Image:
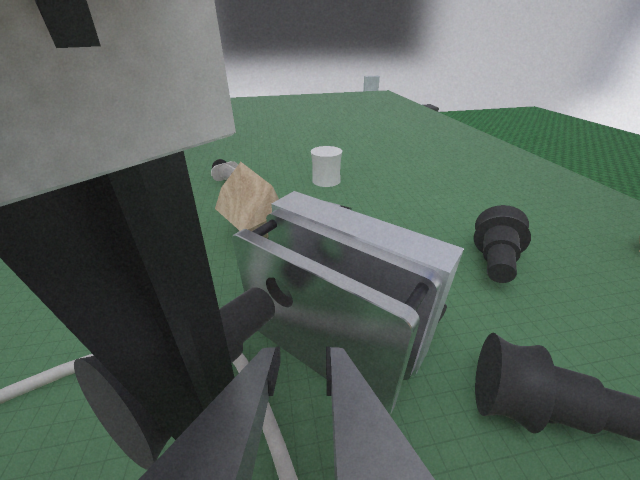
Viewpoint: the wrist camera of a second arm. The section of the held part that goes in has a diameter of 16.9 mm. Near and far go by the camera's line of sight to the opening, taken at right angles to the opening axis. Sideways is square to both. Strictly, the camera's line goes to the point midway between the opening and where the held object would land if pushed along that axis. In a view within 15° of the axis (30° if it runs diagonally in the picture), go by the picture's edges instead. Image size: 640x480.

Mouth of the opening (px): (279, 292)
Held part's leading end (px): (261, 303)
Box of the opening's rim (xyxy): [265, 277, 292, 307]
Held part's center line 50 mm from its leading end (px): (157, 380)
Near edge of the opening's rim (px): (286, 286)
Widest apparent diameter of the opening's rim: 36 px
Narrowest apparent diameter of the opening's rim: 17 px
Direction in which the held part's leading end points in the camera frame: [0.51, -0.34, 0.79]
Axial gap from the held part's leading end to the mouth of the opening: 10.0 mm
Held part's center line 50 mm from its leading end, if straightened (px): (156, 390)
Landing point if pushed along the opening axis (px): (276, 290)

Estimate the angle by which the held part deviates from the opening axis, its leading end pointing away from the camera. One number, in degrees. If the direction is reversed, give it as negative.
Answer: 13

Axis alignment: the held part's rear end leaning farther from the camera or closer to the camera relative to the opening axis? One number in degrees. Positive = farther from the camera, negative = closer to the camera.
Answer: -13

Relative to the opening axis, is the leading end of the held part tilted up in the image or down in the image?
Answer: Down

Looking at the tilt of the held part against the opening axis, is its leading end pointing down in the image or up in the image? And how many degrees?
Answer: Down, 3 degrees

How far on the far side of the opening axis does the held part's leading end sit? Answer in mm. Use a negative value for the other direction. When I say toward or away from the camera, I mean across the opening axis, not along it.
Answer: 0.8
